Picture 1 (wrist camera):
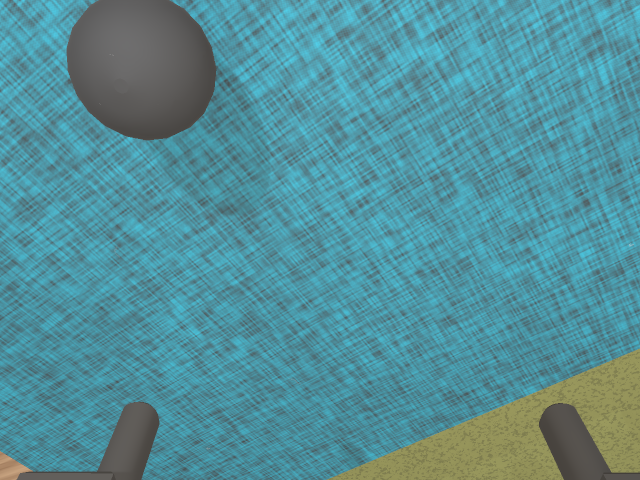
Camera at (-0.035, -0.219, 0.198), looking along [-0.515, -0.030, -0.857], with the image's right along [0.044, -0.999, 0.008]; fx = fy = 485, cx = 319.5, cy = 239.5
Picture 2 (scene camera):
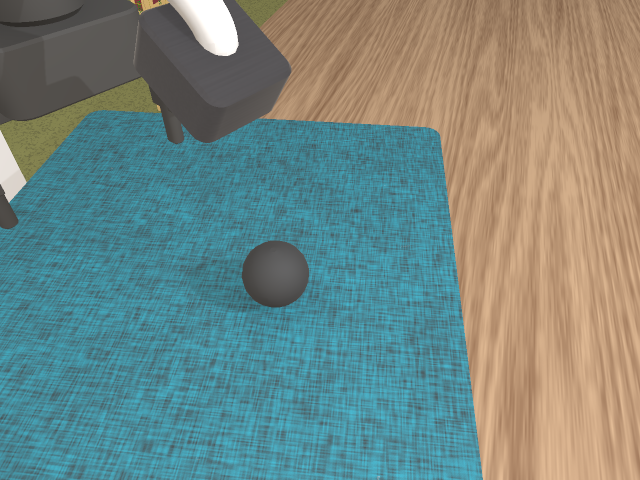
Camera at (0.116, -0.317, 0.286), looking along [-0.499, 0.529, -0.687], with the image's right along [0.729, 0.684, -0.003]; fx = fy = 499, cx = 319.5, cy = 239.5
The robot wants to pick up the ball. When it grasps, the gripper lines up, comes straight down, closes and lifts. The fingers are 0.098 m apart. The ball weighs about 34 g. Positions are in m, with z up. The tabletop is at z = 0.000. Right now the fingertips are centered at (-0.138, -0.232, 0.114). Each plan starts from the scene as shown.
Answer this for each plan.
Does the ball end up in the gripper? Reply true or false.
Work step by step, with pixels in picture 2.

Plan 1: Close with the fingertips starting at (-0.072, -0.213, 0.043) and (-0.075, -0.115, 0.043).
Open fingertips: (216, 298) and (319, 221)
Their height above the table: 0.043 m
Way in: clear.
The fingers overlap it by 0.005 m from their tips.
They meet a corner or a slope.
That's too steep for friction to hold.
Answer: false

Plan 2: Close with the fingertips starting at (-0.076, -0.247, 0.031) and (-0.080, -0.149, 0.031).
Open fingertips: (171, 338) and (281, 253)
Their height above the table: 0.031 m
Way in: a finger hits the ball at (283, 242).
Answer: false

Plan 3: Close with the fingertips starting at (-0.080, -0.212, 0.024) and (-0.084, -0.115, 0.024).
Open fingertips: (214, 309) and (311, 233)
Their height above the table: 0.024 m
Way in: clear.
The fingers overlap it by 0.023 m from their tips.
Width at the pads: 0.045 m
Once gripped, the pads press on it about 15° from head-on.
Weight: about 34 g
Center of mass: (275, 273), 0.008 m horizontally from the middle of where it's gripped
The pads can hold that.
Answer: true
